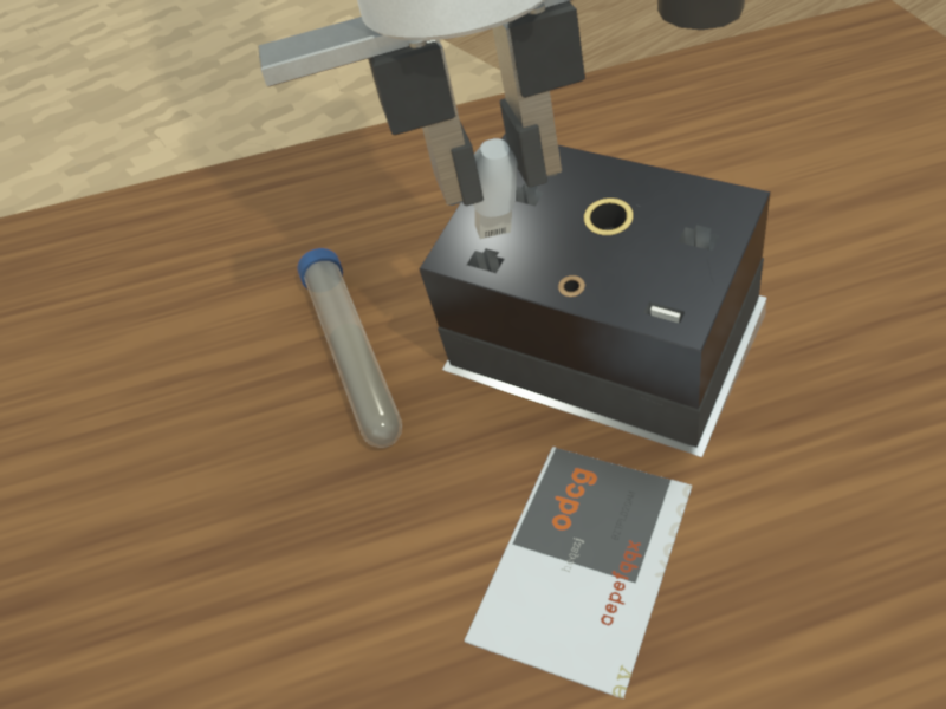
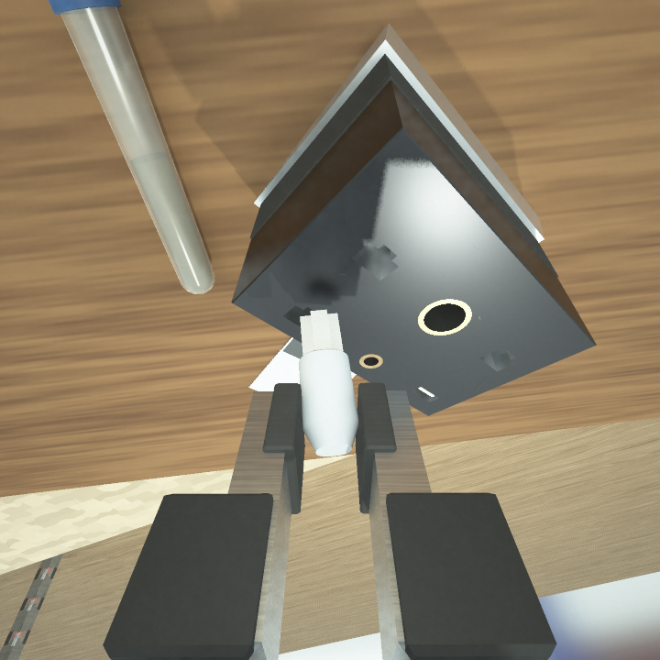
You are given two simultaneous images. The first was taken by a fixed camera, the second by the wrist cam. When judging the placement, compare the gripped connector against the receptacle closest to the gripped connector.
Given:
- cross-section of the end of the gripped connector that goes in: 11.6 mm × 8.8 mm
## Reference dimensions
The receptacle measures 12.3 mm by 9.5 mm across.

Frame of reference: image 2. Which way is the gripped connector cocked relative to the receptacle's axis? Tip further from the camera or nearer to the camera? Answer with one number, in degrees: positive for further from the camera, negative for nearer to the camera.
-5
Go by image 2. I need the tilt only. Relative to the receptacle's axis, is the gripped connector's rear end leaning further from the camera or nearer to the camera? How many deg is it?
5 degrees further
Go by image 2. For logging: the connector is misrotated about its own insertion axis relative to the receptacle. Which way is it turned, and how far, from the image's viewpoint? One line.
counterclockwise 42 degrees
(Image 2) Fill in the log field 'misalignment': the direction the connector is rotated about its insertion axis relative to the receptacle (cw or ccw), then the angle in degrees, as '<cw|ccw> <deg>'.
ccw 42
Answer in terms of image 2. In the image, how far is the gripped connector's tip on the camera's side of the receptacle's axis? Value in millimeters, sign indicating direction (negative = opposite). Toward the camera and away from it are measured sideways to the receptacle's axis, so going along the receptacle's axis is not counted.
8.0
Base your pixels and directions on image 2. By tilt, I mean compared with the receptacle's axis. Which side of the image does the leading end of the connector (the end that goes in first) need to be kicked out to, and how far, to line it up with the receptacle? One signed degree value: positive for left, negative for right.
-9°
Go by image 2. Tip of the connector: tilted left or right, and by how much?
Left by 9°
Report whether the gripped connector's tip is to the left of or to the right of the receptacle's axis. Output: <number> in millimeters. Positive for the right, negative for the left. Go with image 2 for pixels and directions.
5.2
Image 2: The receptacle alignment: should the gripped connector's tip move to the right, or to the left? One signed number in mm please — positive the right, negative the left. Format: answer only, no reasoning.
-5.2
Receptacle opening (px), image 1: (485, 261)
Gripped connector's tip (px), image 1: (492, 229)
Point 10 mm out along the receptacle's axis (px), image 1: (481, 243)
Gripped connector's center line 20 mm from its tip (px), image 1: (493, 192)
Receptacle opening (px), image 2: (303, 319)
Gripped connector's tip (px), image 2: (318, 320)
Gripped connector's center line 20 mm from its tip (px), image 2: (325, 376)
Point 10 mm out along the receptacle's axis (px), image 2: (300, 341)
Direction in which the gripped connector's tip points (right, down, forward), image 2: [-0.11, -0.80, 0.59]
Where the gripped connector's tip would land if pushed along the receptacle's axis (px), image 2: (320, 304)
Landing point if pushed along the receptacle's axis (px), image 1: (495, 242)
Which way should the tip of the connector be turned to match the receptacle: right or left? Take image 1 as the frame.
Right
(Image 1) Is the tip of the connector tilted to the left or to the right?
The tip is tilted to the left.
